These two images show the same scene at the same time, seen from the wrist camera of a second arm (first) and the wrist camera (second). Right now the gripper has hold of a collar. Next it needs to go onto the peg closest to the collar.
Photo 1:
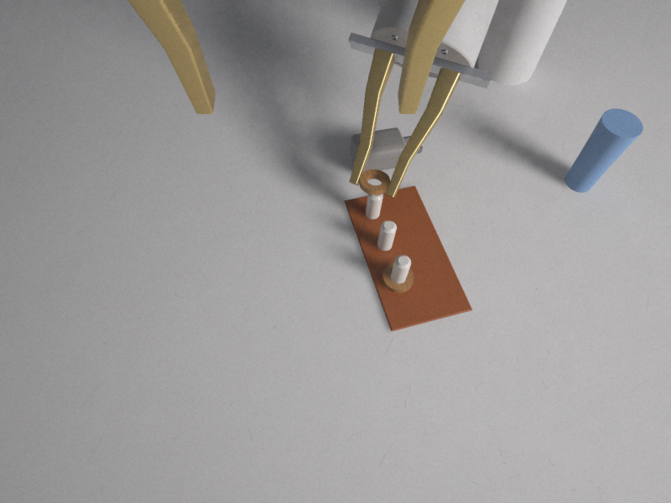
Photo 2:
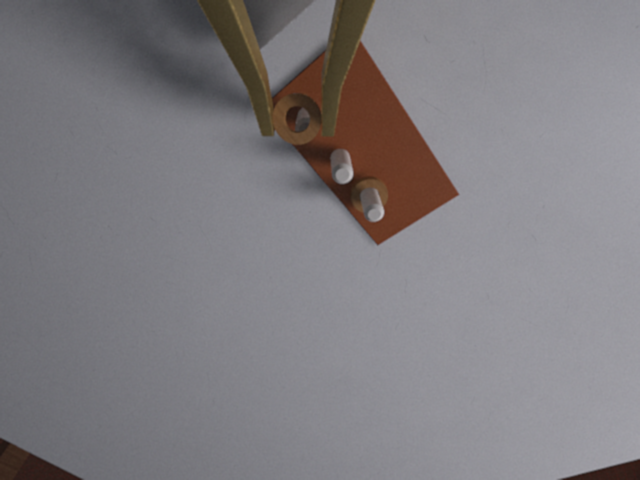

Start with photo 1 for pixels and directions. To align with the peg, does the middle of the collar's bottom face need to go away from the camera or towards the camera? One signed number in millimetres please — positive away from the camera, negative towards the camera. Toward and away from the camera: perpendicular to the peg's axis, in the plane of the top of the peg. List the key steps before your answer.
Photo 1: leading end at [374, 184], peg at [376, 193]
Photo 2: leading end at [297, 118], peg at [306, 130]
Let g be the gap along the axis, d the offset away from photo 1's camera, and s the offset to the right in photo 1
s ≈ -2.3 mm
In photo 1 it looks 5.8 mm out along the axis: 0.62 g + 0.79 d = 5.8
In photo 2 it looks -4.5 mm out along the axis: 0.26 g - 0.9 d - 0.34 s = -4.5
Solving: g = 1.4 mm, d = 6.3 mm
So: -6.3
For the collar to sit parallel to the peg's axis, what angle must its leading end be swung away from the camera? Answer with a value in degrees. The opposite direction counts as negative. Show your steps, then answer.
Leading end at [374, 184]
10 mm back along its center line: [375, 174]
If it were straight, that would be at [375, 175]
The difference has a component of 1.4 px away from the camera
At about 1.12 px/mm, that's 1.4 / 1.12 = 1.2 mm
Its tail end leans asin(1.2 / 10) = 7° that way, so its leading end points towards the camera
So: +7
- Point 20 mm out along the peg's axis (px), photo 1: [379, 174]
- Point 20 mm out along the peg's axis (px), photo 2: [304, 143]
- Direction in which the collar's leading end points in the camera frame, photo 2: [0.04, -0.43, 0.90]
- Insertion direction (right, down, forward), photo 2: [0.00, -0.53, 0.85]
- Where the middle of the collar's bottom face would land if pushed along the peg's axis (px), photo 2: [298, 117]
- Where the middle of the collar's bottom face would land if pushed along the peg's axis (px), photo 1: [374, 185]
